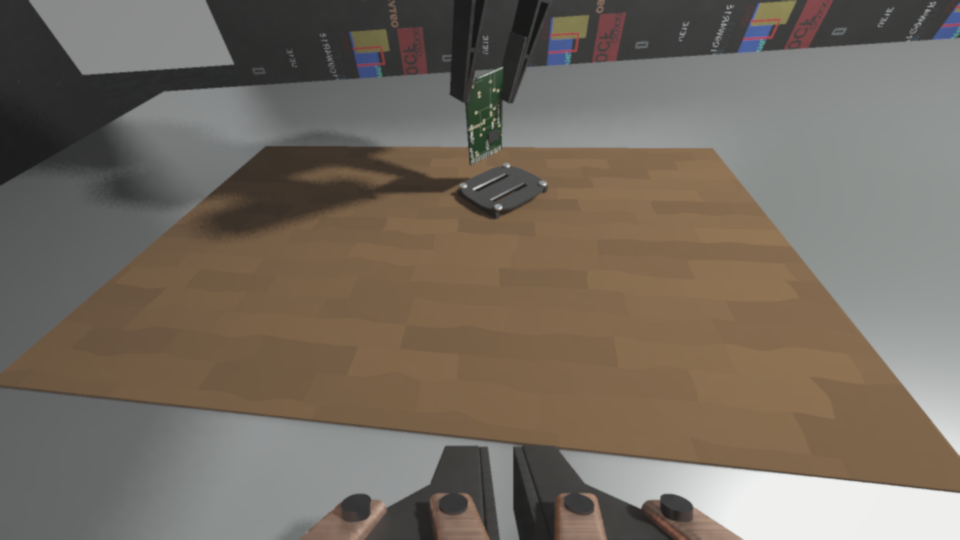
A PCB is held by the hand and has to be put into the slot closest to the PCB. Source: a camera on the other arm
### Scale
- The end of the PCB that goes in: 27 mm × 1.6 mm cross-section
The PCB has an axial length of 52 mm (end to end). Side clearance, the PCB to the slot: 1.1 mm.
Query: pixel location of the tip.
(486,157)
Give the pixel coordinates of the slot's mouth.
(491,182)
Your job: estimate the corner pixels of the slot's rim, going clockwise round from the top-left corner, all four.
(473,189), (505,173), (509,175), (477,191)
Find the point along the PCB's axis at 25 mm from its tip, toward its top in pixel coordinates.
(485,121)
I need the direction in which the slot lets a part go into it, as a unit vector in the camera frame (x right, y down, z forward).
[0.05, 0.72, 0.70]
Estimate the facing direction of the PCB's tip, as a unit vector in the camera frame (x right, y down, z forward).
[0.07, 0.62, 0.78]
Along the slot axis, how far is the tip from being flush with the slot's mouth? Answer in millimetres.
16.4 mm
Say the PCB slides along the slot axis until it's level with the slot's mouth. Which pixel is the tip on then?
(486,179)
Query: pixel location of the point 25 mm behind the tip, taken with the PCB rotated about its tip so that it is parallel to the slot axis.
(485,119)
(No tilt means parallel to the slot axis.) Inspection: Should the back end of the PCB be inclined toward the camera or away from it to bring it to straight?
The back end should be inclined 7.3° away from the camera.
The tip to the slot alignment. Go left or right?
Right
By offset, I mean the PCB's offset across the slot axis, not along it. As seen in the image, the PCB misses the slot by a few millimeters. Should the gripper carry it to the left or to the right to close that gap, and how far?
To the right, 3.7 mm
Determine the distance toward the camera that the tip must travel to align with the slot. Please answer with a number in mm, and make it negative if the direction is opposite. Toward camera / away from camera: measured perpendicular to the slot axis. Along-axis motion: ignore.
4.4
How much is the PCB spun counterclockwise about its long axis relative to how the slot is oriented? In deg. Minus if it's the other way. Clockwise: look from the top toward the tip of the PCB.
-1.3
